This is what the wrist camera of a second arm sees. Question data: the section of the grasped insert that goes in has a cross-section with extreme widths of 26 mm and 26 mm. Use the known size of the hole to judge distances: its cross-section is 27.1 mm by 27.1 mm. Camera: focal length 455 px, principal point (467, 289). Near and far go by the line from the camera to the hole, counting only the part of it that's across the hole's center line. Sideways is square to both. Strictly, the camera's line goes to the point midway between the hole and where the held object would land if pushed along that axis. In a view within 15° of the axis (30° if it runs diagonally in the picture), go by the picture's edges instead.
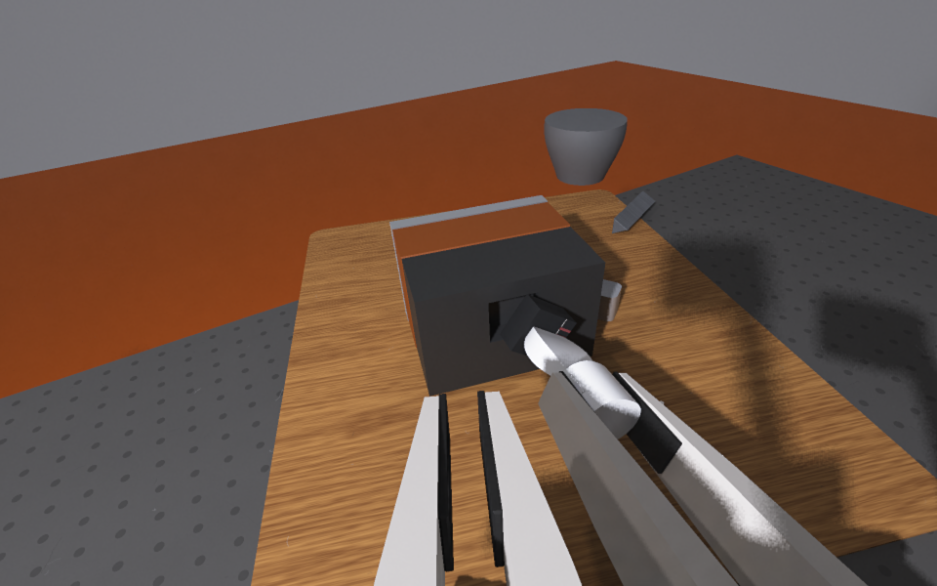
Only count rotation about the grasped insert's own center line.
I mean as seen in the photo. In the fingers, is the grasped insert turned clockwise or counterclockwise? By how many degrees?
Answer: 14° clockwise
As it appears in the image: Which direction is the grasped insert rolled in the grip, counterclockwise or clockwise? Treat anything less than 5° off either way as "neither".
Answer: clockwise
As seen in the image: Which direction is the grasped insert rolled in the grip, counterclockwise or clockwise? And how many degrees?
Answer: 14° clockwise
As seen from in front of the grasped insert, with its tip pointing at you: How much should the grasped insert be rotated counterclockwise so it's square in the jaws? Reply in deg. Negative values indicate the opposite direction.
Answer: -14
